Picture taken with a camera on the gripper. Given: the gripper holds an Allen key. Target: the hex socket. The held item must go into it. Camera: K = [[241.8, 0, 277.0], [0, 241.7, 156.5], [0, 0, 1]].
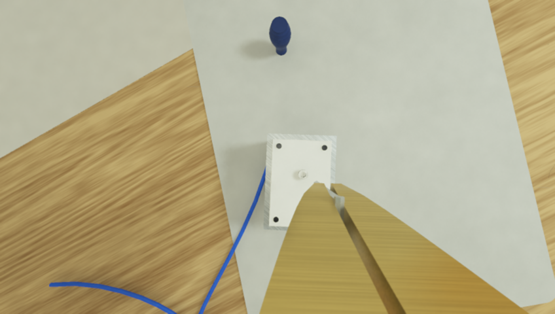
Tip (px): (316, 183)
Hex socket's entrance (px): (303, 174)
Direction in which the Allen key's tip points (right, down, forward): [0.02, 0.00, 1.00]
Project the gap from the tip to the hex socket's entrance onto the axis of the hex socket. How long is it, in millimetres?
Unclear when looking along the axis: about 19 to 38 mm. A side view would settle it.
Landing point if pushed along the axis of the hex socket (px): (311, 179)
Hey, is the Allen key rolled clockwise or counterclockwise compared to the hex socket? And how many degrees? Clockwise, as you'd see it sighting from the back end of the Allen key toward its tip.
Can't tell exactly from this view: somewhere between 5° clockwise and 41° counterclockwise. A closer look or another angle would help.
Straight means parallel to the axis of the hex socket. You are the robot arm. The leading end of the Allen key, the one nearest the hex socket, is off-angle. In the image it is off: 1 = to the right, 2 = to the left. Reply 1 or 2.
2
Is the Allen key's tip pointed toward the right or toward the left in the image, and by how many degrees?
Toward the left, 2°
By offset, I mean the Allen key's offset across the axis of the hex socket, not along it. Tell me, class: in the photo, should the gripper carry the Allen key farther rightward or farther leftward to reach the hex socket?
It should carry it farther leftward.
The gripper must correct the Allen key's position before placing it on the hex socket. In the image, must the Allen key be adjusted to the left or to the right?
To the left
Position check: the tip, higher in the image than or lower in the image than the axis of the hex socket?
Lower
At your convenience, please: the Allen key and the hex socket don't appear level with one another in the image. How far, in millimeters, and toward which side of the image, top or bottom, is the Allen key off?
Toward the bottom, 3.5 mm
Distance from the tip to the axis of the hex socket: 7.1 mm
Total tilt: 2°
